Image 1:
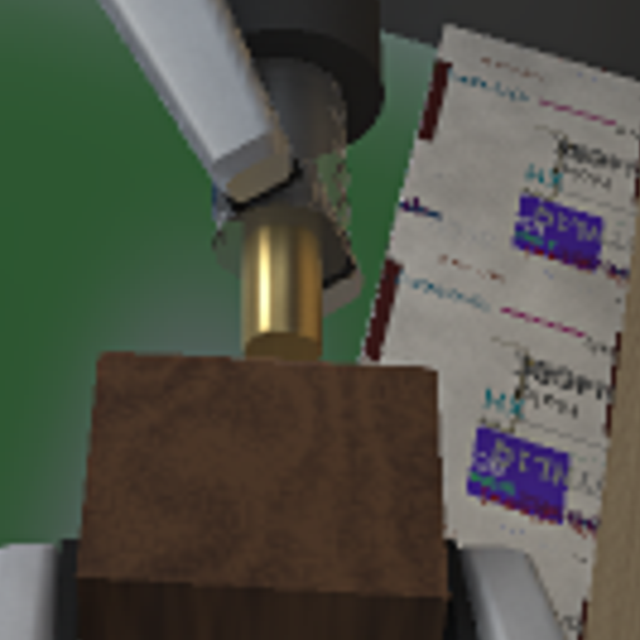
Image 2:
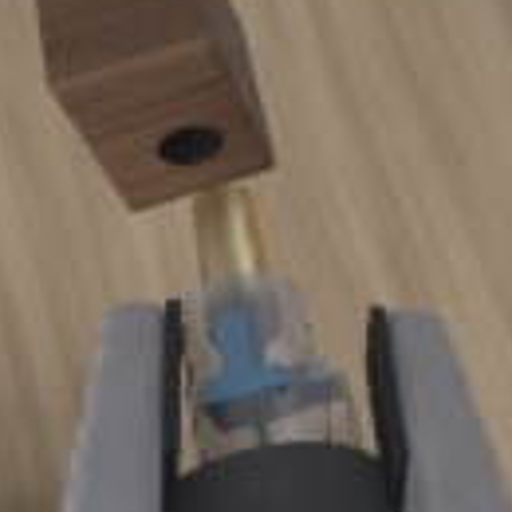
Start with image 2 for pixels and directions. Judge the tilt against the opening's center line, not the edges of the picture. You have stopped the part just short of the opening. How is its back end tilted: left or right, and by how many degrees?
Left, 2°
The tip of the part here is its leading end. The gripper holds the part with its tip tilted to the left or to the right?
The tip is tilted to the right.
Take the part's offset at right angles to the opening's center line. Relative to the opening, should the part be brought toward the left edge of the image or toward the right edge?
It should be brought toward the left edge.
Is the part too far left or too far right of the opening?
right
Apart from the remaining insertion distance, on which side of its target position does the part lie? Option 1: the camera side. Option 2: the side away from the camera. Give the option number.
1
